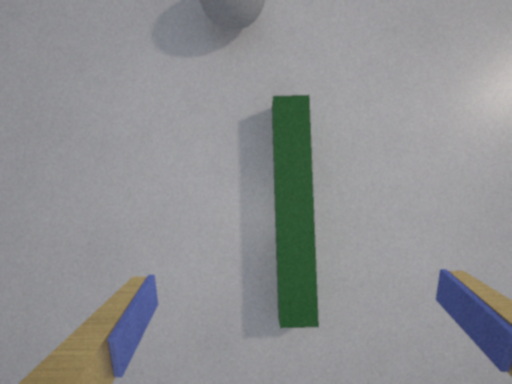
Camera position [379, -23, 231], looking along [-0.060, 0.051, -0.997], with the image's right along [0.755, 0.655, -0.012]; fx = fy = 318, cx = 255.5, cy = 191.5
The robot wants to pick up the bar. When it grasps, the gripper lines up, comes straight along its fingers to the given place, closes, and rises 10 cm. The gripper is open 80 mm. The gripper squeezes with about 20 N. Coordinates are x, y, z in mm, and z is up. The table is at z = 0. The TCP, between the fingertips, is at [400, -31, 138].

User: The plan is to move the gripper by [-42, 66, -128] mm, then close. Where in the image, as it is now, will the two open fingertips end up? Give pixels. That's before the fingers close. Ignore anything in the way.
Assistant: [234, 135] and [347, 133]

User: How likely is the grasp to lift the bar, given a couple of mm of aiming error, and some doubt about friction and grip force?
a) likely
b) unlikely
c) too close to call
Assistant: a

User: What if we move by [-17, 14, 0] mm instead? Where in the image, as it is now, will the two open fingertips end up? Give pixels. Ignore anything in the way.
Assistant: [144, 213] and [418, 207]
